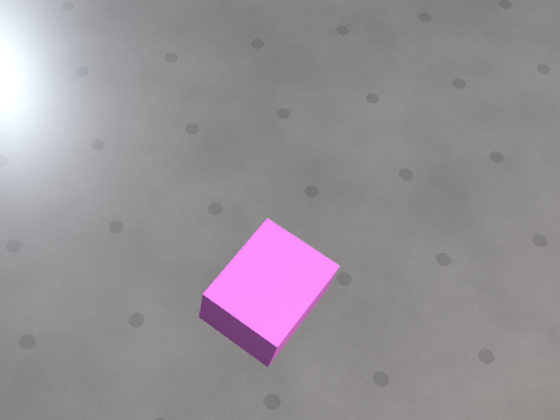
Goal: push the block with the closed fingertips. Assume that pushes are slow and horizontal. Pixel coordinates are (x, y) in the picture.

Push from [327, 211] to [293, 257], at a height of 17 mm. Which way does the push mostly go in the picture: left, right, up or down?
down

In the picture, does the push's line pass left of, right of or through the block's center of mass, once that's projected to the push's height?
Through it

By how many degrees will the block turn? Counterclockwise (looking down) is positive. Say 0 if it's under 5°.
0
